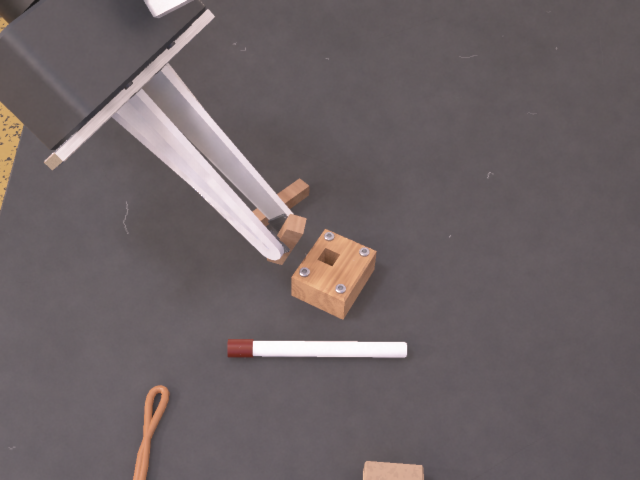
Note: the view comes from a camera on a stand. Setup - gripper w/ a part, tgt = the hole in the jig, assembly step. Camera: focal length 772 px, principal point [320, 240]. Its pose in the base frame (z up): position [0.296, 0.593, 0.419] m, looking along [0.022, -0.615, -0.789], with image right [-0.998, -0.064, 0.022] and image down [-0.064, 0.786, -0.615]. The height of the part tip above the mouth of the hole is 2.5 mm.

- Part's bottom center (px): [276, 255]
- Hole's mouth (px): [328, 257]
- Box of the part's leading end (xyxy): [266, 246, 285, 265]
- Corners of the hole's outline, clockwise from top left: [325, 247], [340, 254], [332, 266], [317, 259]
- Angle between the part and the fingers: 69 degrees
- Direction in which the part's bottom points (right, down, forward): [-0.26, 0.34, 0.90]
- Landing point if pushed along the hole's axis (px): [276, 258]

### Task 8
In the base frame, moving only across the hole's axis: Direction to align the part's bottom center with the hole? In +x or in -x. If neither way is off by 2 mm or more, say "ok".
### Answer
-x

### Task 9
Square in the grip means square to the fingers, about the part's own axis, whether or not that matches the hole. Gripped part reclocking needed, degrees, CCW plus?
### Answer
-21°

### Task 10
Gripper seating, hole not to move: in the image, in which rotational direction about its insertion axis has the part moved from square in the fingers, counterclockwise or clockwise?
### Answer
Counterclockwise

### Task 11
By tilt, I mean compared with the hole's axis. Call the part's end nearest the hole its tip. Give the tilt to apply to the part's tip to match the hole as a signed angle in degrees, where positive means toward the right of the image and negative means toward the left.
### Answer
+14°

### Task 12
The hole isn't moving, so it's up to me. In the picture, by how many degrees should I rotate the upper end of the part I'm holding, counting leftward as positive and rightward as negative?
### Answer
14°

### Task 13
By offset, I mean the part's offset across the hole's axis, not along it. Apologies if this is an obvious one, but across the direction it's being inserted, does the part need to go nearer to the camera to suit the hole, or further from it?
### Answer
further

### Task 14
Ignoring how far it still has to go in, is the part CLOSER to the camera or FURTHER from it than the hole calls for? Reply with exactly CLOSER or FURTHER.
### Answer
CLOSER

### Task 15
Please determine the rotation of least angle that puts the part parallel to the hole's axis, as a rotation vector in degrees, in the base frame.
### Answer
[16, 15, 0]

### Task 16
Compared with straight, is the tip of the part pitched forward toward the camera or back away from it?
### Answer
The tip is pitched back away from the camera.

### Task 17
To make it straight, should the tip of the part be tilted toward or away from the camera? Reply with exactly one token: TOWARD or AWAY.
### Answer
TOWARD

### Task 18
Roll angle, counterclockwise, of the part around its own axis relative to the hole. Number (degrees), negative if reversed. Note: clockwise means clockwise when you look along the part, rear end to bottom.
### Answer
20

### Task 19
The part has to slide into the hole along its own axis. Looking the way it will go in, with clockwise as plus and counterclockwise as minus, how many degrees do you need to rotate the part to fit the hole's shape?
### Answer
+20°

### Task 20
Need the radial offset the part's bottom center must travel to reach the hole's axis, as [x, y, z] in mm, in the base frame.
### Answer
[-30.3, -3.4, 0.0]
